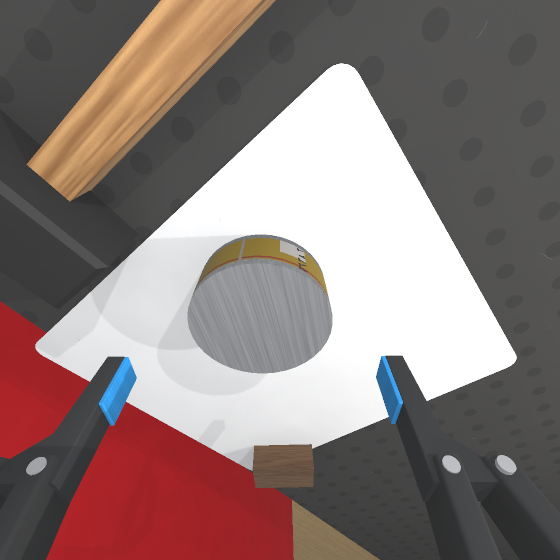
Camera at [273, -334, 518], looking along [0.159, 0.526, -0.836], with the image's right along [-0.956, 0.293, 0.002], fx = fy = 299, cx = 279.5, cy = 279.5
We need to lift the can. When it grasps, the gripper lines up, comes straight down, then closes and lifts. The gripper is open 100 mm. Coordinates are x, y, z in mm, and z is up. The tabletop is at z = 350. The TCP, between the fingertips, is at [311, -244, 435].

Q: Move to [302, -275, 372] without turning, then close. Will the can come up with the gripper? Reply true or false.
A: false

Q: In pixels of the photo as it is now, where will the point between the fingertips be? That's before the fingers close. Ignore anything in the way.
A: [259, 231]

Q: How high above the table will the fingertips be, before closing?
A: 22 mm
